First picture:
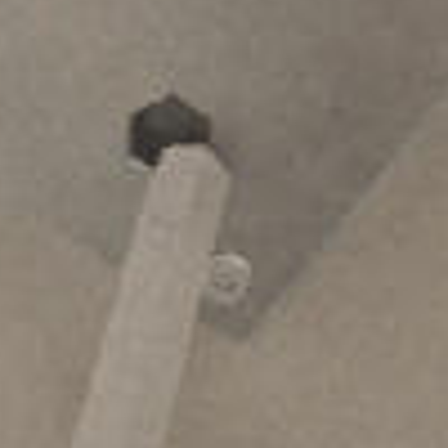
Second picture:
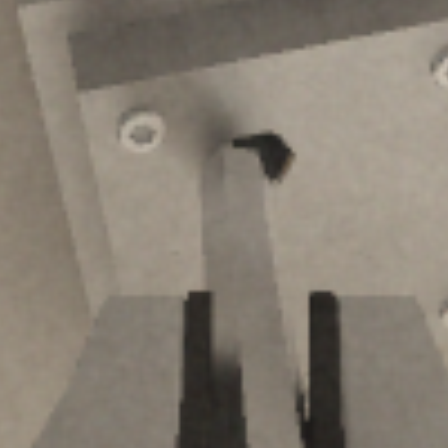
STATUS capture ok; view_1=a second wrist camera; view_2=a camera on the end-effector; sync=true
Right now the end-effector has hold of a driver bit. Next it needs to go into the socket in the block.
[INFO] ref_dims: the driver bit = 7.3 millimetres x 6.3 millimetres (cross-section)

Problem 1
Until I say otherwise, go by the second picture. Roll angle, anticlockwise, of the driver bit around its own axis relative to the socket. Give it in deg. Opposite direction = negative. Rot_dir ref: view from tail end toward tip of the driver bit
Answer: -19
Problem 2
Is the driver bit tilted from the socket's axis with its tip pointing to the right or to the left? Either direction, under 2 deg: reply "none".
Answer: right
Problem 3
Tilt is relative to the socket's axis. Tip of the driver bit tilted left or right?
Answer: Right
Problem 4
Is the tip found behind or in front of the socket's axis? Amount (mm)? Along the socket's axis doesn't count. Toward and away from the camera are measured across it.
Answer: 0.7 mm in front
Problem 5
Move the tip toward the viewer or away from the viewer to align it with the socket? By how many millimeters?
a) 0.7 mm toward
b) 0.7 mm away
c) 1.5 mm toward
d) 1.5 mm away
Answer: b
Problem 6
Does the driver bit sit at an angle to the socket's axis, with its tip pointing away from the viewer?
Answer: yes
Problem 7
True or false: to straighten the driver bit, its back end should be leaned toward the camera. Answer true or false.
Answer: false
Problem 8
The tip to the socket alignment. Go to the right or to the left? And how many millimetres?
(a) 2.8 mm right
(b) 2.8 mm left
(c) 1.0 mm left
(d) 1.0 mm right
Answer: a
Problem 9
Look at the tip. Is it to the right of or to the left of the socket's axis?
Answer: left
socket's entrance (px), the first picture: [169, 141]
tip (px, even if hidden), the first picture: [192, 170]
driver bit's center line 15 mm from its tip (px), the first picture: [157, 297]
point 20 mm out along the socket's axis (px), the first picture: [147, 240]
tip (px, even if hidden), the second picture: [233, 174]
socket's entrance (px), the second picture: [257, 162]
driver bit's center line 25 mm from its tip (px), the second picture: [242, 262]
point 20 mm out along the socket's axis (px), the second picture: [297, 289]
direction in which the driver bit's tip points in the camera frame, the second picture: [-0.05, -0.34, 0.94]
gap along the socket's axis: 1.8 mm
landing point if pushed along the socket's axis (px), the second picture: [230, 164]
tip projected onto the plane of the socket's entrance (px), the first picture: [193, 162]
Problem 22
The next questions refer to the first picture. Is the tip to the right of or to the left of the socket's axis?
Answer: right
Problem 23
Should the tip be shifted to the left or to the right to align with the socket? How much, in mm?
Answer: 2.5 mm left
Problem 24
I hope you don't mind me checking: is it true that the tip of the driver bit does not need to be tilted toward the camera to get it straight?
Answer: Yes
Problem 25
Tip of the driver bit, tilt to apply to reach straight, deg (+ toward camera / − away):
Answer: -22°
